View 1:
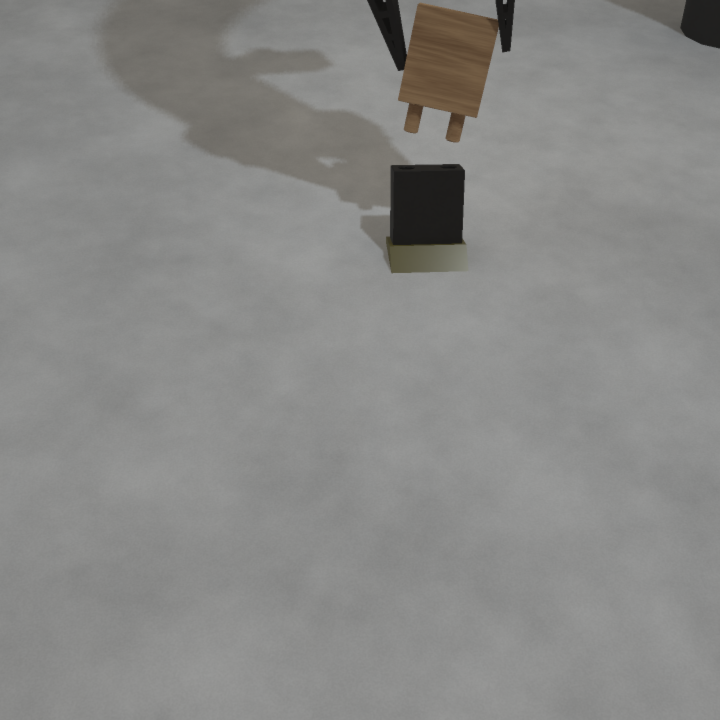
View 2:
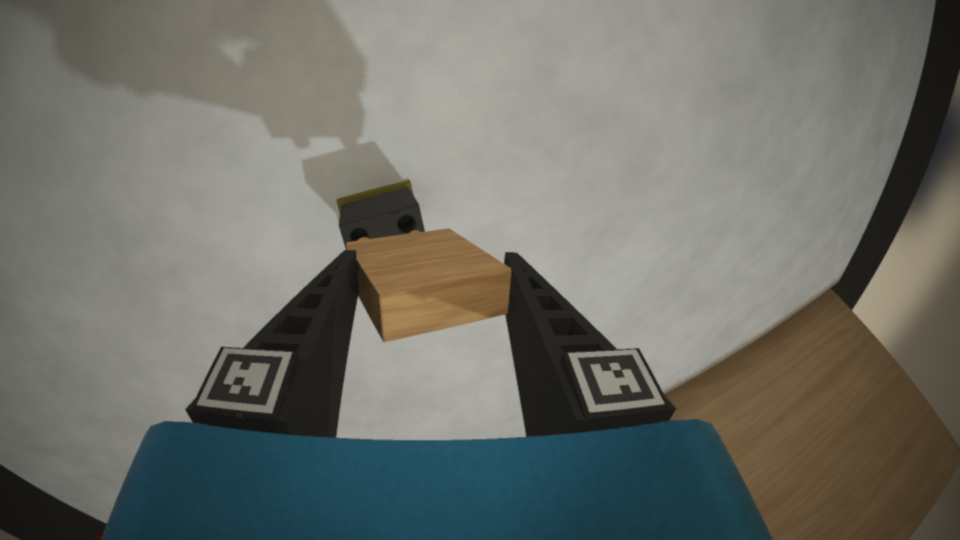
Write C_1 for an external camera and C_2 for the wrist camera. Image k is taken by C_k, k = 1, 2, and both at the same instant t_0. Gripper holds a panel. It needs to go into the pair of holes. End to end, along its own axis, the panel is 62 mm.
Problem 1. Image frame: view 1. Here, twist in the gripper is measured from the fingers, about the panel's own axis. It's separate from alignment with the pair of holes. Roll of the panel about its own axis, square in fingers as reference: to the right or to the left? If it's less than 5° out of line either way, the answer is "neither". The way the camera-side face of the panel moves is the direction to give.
neither
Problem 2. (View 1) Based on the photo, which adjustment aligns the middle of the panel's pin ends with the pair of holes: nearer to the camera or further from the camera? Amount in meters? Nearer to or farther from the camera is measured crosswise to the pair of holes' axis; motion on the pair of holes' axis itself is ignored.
Further, 0.0002 m
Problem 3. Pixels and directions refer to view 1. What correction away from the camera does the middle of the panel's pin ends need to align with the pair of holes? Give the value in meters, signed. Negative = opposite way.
0.0002
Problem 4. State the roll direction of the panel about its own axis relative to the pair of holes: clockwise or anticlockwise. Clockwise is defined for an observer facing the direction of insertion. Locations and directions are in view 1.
Clockwise
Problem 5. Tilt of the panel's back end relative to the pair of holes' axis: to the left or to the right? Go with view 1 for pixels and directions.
Right
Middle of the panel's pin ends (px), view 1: [431, 136]
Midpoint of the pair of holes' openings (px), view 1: [427, 167]
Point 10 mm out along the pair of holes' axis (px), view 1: [427, 148]
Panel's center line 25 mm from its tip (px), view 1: [442, 87]
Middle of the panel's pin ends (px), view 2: [389, 242]
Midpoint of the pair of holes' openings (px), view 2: [382, 230]
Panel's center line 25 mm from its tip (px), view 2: [408, 262]
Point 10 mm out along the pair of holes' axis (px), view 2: [384, 237]
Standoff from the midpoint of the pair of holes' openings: 0.0161 m
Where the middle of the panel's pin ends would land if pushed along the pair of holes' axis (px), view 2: [386, 230]
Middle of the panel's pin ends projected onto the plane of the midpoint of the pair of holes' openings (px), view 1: [430, 167]
